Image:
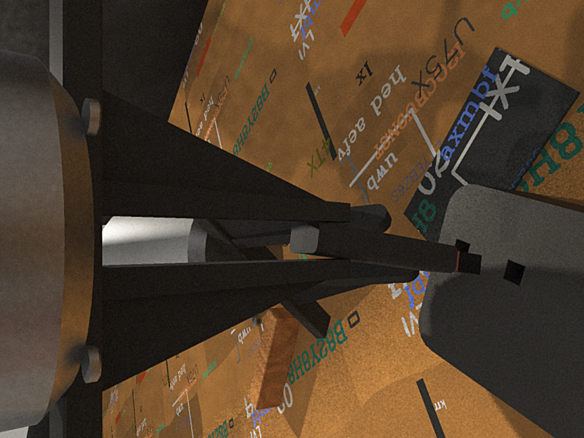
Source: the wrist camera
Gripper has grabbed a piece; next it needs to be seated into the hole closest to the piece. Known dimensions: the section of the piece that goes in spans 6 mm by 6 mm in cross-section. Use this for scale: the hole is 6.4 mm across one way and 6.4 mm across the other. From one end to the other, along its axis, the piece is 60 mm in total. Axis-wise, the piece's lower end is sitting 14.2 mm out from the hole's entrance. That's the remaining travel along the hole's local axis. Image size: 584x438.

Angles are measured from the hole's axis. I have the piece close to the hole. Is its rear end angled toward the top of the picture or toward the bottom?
Top

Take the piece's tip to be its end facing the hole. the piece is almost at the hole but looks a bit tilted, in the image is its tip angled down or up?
its tip is angled down.

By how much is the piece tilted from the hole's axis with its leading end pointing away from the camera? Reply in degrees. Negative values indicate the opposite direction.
-2

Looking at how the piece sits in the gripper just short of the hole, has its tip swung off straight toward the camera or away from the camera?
Its tip has swung 2° toward the camera.

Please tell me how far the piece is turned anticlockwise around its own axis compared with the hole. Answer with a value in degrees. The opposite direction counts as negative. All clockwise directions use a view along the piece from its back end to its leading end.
18

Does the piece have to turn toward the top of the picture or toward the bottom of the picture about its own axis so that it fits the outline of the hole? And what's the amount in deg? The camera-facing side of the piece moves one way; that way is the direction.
down, 18°

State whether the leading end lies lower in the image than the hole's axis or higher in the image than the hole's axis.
higher

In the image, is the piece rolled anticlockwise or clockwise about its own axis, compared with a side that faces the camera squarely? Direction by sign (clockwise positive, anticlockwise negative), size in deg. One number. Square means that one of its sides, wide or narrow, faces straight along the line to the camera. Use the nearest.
-5

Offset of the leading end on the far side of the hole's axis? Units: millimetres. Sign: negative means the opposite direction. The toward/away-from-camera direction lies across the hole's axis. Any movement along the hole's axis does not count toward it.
3.9

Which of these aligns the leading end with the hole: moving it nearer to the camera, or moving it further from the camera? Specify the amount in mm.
nearer, 3.9 mm

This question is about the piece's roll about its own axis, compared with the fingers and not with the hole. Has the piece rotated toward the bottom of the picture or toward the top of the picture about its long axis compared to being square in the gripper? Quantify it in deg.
0°

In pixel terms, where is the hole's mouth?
x=513, y=272

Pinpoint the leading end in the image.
x=473, y=264

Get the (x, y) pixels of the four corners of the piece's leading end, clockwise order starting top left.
x=467, y=254, x=482, y=255, x=480, y=274, x=465, y=273

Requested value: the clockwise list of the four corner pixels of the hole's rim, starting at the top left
x=508, y=259, x=525, y=266, x=519, y=285, x=502, y=278

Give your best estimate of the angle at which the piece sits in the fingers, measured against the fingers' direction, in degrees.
12°

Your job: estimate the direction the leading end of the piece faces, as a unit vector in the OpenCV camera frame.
[0.86, 0.14, 0.49]

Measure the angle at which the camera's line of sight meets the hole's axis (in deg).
35°

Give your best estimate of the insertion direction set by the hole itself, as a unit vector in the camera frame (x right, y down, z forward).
[0.84, 0.04, 0.54]

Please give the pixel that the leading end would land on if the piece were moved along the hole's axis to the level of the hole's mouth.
x=503, y=265

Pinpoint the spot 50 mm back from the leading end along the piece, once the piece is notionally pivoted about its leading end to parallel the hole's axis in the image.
x=341, y=262
